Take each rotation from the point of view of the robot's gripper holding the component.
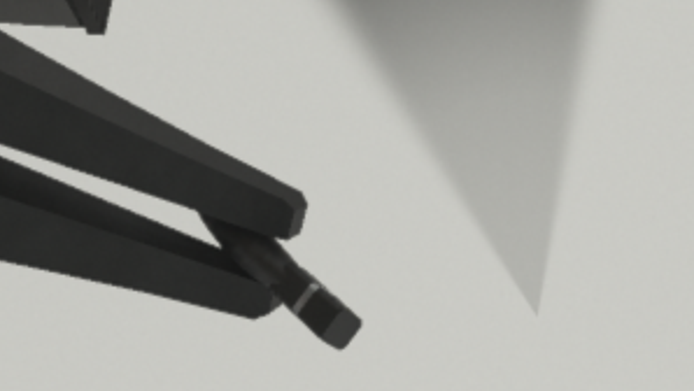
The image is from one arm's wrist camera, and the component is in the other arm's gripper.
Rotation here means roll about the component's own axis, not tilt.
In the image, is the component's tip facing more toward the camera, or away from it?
Toward

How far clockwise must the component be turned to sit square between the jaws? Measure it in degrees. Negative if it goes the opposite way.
23
